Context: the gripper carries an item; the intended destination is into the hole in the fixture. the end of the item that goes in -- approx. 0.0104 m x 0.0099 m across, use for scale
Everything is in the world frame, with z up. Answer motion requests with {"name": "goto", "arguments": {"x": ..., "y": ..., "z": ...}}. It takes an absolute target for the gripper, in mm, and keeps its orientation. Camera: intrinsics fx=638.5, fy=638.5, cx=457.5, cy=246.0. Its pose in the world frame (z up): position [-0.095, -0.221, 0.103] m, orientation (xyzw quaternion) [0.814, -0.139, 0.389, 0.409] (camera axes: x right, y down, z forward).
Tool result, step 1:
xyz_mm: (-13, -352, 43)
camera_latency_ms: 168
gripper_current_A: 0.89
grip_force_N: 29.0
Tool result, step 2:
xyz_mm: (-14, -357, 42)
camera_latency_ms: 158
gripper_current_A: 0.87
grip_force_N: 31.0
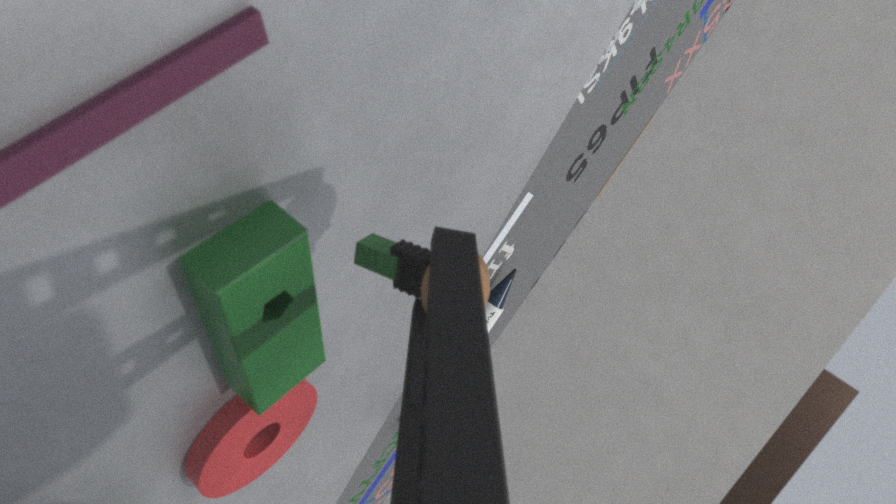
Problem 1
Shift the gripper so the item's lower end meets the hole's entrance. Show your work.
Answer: Now at (-14, -357, 42)
Move by (-30, 1, -2)
x: -14 - 30 = -44
y: -357 + 1 = -356
z: 42 - 2 = 40
Final answer: {"name": "goto", "arguments": {"x": -44, "y": -356, "z": 40}}
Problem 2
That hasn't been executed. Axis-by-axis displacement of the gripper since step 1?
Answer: (-1, -5, -1)
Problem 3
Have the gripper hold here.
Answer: {"name": "goto", "arguments": {"x": -14, "y": -357, "z": 42}}
